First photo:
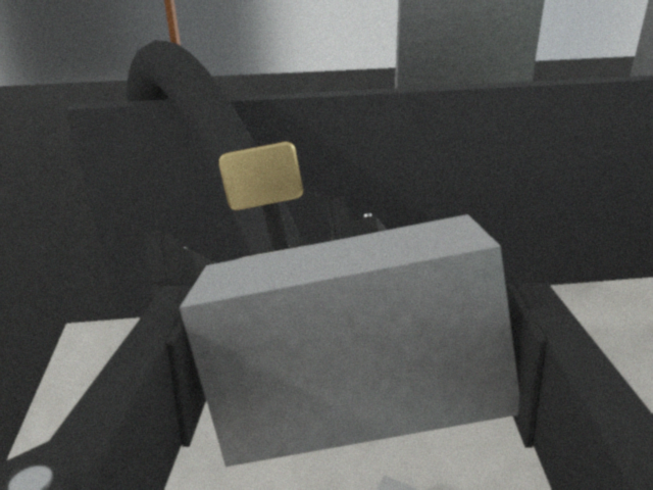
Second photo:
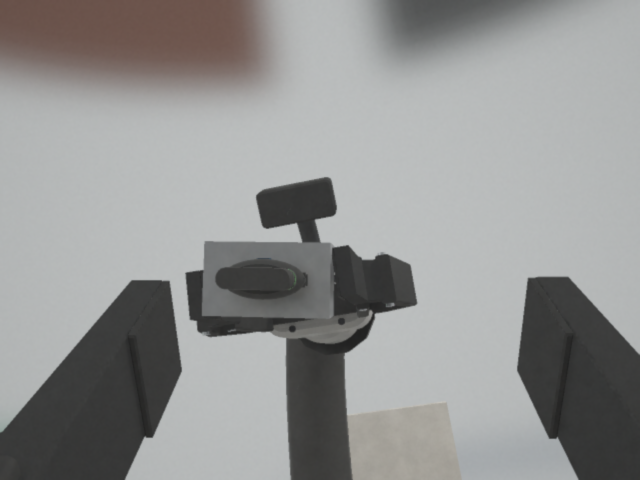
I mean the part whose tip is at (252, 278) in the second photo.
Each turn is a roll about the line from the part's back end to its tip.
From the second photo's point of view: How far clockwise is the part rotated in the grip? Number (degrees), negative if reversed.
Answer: +10
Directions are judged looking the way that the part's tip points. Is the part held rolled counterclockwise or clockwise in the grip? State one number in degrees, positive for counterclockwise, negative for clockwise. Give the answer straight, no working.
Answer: +10
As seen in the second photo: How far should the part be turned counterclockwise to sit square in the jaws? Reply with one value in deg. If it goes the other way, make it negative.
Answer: +10
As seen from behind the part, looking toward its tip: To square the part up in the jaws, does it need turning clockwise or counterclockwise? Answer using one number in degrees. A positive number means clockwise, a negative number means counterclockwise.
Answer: +10
